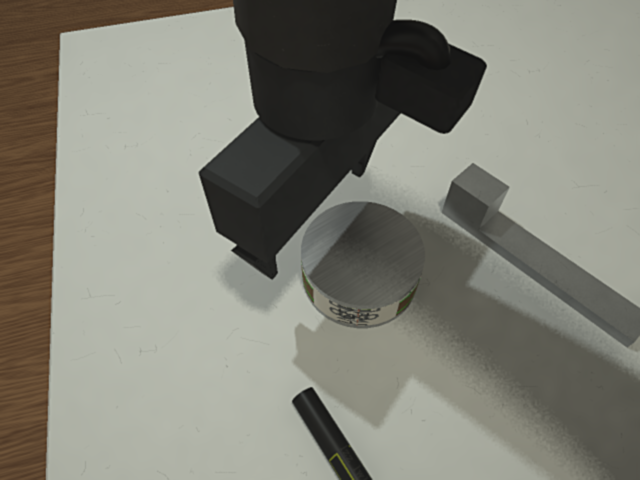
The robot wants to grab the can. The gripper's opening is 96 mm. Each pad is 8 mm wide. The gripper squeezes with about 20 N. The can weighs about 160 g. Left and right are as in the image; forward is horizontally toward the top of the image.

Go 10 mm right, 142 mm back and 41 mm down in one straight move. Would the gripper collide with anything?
Yes
